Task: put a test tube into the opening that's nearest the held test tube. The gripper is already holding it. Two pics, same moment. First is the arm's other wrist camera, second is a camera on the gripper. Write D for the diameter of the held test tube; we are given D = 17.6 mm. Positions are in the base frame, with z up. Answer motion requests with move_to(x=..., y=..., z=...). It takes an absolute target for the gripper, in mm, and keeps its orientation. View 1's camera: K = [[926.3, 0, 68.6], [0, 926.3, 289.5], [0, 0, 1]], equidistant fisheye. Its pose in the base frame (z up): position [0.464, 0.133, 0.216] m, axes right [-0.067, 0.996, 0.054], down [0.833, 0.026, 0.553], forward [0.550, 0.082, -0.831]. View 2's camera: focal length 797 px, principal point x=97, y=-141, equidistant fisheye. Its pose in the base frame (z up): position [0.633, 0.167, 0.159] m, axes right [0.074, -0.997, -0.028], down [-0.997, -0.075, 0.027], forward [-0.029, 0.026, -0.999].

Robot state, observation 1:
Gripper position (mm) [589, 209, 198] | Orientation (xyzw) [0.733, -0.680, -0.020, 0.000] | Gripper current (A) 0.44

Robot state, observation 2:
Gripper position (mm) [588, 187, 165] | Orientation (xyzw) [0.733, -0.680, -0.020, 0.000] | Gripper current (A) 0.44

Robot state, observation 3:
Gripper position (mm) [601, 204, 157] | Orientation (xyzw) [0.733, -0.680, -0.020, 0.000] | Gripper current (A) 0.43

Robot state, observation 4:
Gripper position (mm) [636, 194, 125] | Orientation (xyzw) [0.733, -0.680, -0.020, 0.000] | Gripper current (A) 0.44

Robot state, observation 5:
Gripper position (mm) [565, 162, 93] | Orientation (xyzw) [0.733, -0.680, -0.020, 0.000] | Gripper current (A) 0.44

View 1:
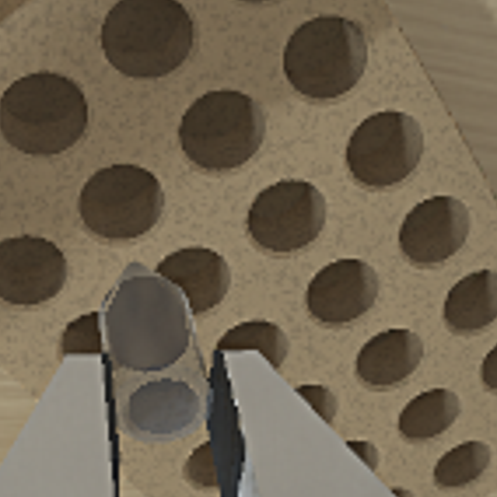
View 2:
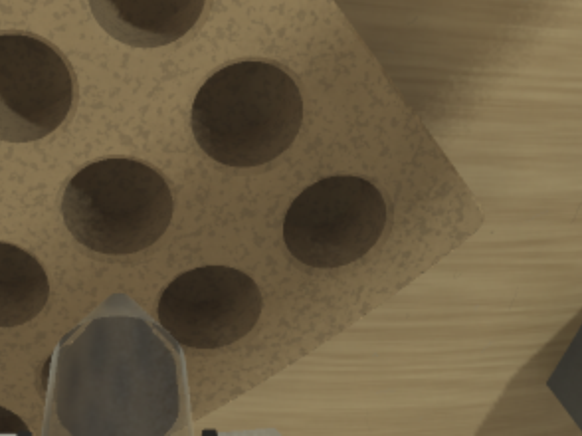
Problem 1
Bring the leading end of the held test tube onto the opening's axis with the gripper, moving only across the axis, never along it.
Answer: move_to(x=566, y=162, z=93)
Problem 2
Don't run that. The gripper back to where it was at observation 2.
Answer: move_to(x=588, y=187, z=165)
